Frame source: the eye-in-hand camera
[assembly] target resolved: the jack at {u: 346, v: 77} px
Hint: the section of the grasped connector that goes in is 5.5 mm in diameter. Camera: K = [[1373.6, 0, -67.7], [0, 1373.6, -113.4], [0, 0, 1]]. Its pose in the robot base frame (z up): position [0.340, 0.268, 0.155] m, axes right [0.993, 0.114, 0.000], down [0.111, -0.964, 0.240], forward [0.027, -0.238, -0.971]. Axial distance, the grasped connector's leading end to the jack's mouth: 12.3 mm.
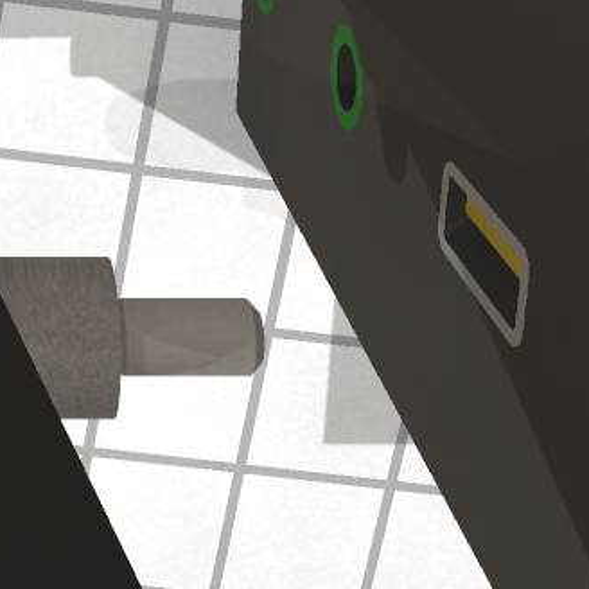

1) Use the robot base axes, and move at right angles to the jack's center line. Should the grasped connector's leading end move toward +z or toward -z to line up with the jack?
-z
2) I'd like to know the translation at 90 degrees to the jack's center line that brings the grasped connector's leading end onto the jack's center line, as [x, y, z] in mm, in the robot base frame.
[-1.3, 11.4, -22.7]
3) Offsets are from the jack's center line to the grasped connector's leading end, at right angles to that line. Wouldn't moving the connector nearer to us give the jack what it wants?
No
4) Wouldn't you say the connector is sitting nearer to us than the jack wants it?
Yes
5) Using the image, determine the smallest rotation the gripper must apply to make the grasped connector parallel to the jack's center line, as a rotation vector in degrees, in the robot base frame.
[0, 0, 0]
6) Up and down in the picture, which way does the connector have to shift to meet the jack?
Up
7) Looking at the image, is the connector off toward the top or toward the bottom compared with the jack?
It's off toward the bottom of the image.
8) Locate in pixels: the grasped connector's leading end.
(258, 336)
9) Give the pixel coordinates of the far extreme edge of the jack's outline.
(336, 80)
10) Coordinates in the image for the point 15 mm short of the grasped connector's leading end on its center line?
(56, 336)
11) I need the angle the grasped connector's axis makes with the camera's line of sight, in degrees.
77°
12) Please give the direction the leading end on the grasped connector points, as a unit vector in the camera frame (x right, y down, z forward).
[1.00, 0.00, 0.00]
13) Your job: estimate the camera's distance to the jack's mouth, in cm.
12.8 cm
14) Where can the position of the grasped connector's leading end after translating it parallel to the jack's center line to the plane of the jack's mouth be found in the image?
(424, 336)
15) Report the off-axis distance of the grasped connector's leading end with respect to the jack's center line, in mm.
25.5 mm
